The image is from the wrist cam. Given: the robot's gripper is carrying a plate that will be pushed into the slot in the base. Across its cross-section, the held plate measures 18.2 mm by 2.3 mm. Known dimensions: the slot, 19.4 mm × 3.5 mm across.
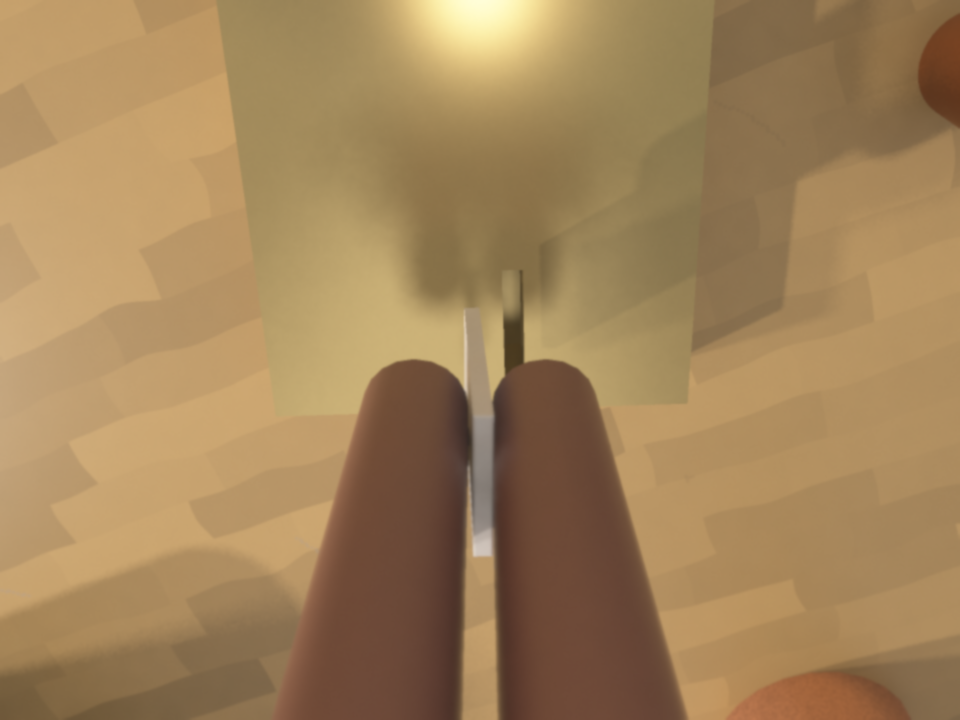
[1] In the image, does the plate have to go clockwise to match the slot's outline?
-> No.
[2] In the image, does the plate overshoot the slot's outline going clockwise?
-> Yes.
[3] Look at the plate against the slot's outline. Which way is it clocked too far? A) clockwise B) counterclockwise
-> A
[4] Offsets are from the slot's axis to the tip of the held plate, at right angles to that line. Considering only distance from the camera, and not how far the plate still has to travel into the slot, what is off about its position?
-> It is too far from the camera
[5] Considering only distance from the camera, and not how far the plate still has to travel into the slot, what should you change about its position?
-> Move it closer to the camera
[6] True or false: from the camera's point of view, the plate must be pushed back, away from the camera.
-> False
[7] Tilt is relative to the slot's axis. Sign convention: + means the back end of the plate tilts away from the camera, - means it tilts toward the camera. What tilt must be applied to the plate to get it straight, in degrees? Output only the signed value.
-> +2
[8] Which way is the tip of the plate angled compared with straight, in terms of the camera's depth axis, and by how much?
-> Away from the camera, 2°
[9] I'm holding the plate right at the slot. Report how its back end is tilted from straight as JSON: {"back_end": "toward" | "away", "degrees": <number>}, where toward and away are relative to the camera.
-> {"back_end": "toward", "degrees": 2}
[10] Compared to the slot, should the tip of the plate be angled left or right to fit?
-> Right.
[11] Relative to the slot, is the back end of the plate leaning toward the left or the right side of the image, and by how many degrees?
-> Toward the right side, 2 degrees
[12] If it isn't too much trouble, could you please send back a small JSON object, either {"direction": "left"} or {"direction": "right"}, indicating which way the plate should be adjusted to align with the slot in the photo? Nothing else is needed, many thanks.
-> {"direction": "right"}
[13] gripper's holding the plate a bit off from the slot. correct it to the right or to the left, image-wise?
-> to the right
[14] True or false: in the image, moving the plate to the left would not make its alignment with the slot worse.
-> False
